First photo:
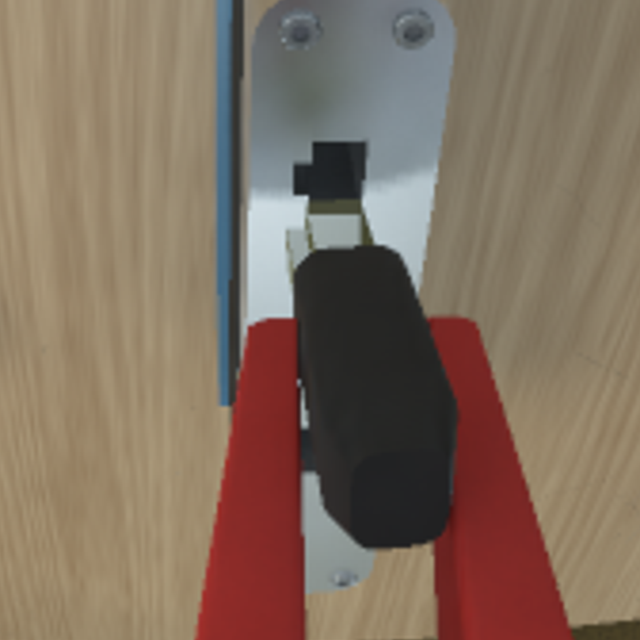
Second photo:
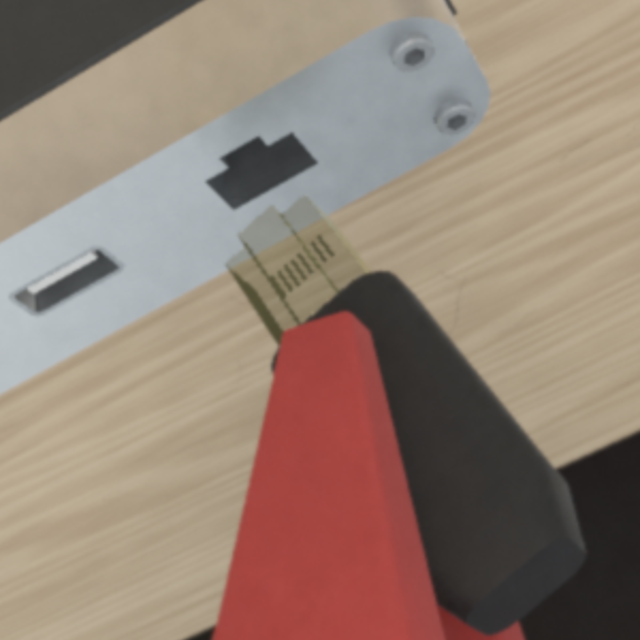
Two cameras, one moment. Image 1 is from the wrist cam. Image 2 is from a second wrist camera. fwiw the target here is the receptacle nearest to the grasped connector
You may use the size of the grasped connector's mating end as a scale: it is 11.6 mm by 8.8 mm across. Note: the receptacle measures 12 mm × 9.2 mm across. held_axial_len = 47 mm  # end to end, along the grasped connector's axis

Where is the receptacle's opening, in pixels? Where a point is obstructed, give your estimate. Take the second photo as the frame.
(262, 172)
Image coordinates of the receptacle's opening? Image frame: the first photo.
(337, 178)
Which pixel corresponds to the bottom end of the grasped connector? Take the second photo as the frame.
(278, 240)
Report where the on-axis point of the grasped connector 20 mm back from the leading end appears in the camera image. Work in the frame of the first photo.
(356, 333)
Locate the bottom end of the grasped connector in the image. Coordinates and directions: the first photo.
(332, 243)
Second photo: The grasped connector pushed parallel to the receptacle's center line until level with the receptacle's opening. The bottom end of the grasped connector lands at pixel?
(254, 163)
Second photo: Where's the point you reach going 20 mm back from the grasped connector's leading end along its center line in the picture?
(368, 366)
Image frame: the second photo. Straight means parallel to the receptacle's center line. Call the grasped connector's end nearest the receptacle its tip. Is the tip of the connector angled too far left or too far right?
Too far left
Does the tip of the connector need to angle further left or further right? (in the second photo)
Further right
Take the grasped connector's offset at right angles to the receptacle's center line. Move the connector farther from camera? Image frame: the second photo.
Yes
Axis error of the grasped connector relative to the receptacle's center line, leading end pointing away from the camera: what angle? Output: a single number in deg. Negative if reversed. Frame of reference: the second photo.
4
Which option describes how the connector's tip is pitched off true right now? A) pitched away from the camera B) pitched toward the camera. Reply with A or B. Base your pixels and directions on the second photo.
A
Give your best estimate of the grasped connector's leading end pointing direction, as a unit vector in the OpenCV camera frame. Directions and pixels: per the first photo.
[-0.10, -0.38, 0.92]
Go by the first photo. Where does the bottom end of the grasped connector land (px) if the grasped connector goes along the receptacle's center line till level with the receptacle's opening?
(322, 179)
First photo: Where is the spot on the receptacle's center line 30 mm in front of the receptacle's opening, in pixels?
(367, 353)
